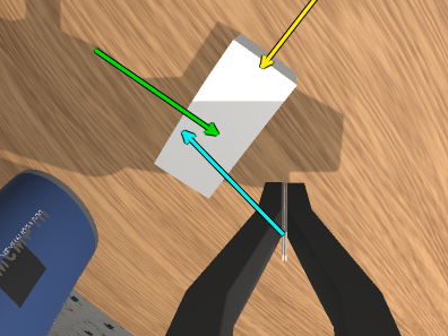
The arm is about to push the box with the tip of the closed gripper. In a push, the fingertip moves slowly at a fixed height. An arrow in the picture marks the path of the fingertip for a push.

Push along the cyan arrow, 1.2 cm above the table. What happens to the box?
It slides, and turns clockwise by about 50° (seen from above).
